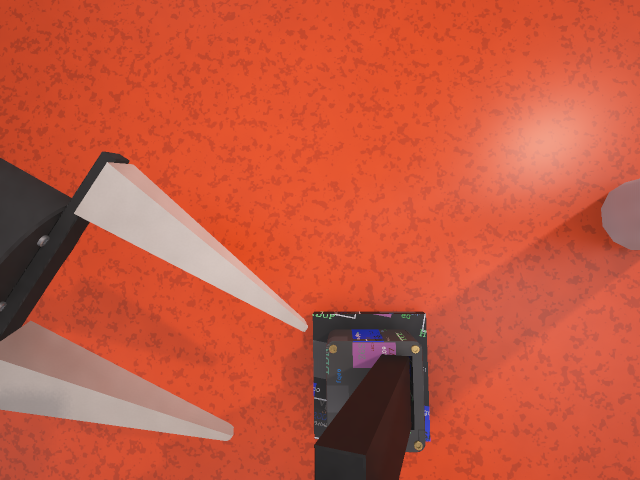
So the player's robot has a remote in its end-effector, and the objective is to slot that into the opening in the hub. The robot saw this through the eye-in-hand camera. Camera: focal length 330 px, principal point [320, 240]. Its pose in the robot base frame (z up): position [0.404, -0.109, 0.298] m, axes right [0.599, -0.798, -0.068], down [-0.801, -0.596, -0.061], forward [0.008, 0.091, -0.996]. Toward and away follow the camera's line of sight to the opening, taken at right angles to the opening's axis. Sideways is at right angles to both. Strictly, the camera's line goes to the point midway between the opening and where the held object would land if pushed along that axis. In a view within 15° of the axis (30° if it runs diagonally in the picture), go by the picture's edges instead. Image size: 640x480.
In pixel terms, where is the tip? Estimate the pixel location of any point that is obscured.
[396, 389]

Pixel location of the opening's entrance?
[397, 392]

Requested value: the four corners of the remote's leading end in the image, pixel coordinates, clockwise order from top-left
[383, 354], [408, 357], [410, 425], [384, 421]

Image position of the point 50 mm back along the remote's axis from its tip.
[382, 421]

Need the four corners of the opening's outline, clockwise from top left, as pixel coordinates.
[380, 356], [412, 356], [414, 430], [382, 429]

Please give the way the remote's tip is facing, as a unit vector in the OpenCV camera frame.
[0.37, 0.06, 0.93]

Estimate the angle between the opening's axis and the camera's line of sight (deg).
23 degrees

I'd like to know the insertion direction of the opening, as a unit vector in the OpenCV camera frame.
[0.07, 0.06, 1.00]

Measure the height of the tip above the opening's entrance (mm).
3.0 mm

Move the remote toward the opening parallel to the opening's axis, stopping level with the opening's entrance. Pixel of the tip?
[395, 387]

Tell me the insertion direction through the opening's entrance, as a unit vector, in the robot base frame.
[0.00, 0.00, -1.00]

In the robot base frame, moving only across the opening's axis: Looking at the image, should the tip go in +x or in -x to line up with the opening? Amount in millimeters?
-x, 2.1 mm

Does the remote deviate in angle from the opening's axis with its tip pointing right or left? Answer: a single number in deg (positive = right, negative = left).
16

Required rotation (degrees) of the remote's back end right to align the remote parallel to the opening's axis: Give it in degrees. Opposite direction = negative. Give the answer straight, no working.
16

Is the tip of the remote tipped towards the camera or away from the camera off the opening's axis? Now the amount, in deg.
Away, 7 degrees

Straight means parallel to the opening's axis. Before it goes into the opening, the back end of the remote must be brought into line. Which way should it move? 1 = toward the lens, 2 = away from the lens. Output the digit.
2

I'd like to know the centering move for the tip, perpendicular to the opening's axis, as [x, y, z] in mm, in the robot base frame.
[-2.1, -2.9, 0.0]

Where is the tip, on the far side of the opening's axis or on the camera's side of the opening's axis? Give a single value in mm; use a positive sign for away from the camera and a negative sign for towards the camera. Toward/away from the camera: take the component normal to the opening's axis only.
-3.6

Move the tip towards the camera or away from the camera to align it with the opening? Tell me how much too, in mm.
Away, 3.6 mm

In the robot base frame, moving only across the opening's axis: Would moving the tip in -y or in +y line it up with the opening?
-y
